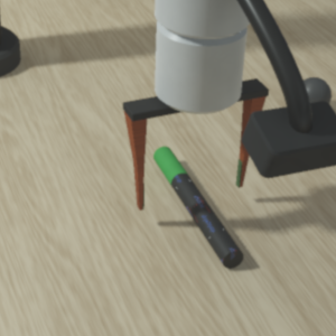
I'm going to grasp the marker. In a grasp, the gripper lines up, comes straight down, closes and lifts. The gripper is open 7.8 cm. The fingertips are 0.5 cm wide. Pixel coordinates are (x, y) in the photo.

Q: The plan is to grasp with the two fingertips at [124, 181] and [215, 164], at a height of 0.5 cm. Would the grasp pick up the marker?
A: Yes
